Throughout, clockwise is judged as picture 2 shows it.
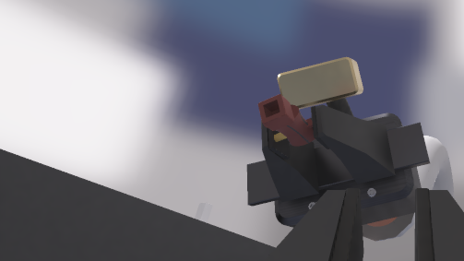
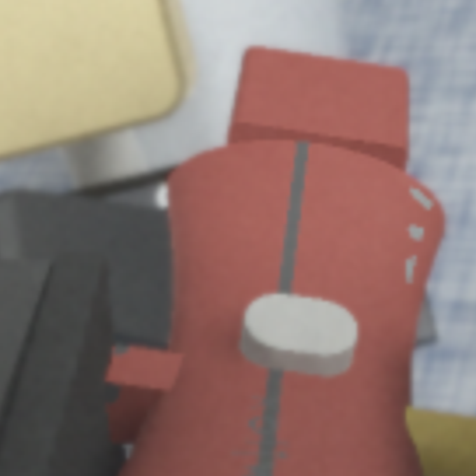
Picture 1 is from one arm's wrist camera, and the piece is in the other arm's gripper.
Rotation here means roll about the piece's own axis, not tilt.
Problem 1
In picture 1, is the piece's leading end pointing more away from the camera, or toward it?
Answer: Toward

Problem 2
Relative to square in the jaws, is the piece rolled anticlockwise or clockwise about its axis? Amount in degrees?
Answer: Clockwise, 10°
